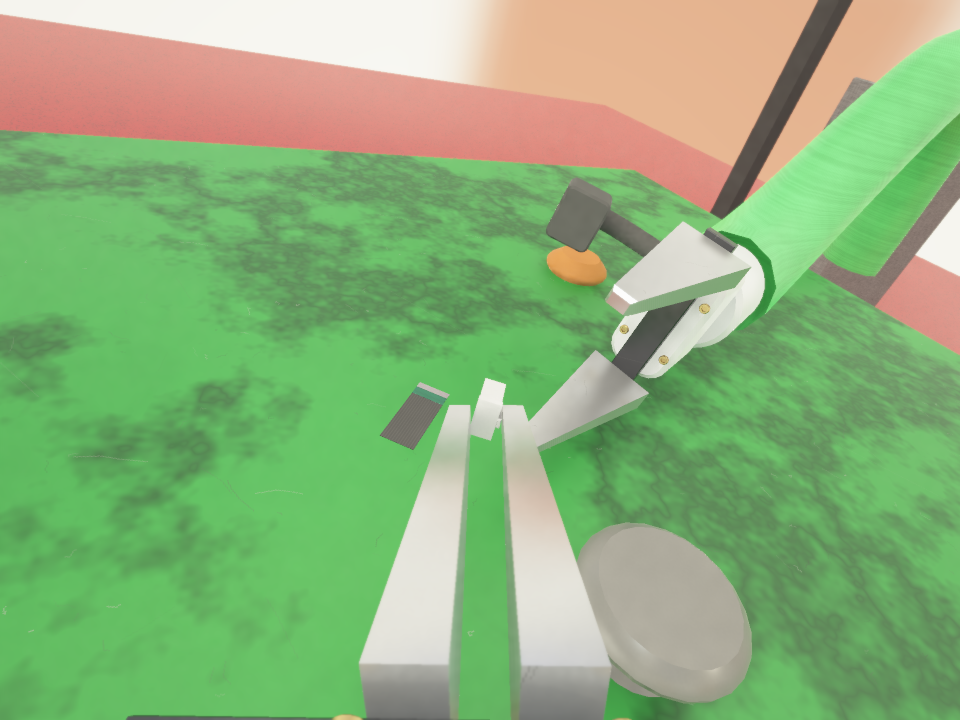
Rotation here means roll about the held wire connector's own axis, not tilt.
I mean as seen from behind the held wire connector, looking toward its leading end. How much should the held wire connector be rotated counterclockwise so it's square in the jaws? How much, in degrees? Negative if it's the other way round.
+15
